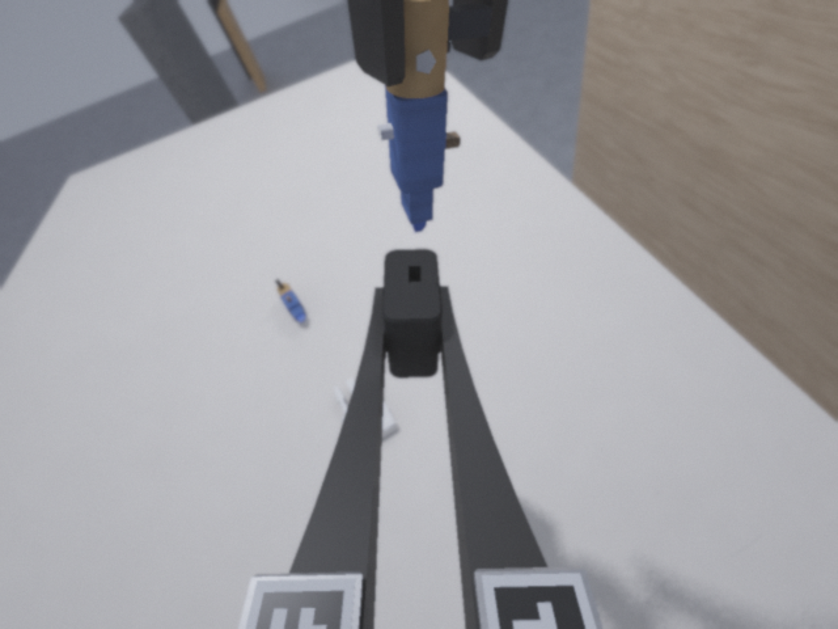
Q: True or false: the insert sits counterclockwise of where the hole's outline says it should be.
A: True.
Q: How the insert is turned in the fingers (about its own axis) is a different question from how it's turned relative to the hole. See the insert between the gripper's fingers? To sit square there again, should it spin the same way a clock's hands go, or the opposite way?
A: It should spin the opposite way to a clock's hands, by 19°.
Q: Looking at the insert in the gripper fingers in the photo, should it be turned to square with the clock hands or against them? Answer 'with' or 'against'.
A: against
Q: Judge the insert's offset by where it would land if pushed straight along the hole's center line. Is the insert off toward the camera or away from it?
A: away
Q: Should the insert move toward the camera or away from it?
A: toward
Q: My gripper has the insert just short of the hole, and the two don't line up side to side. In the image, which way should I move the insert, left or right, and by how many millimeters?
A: Left, 1 mm
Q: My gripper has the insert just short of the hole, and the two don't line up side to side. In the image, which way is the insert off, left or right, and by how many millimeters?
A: Right, 1 mm
